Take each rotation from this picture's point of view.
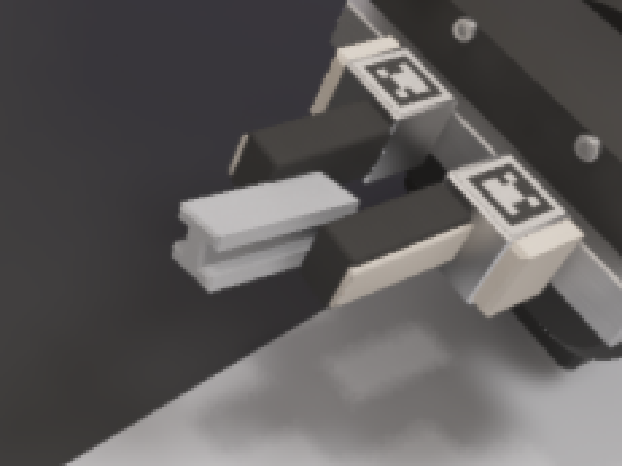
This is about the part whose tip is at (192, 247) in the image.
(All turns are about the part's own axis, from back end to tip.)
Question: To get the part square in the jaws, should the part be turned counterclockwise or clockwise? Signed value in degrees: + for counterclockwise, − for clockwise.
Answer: -17
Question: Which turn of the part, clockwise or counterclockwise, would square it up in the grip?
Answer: clockwise
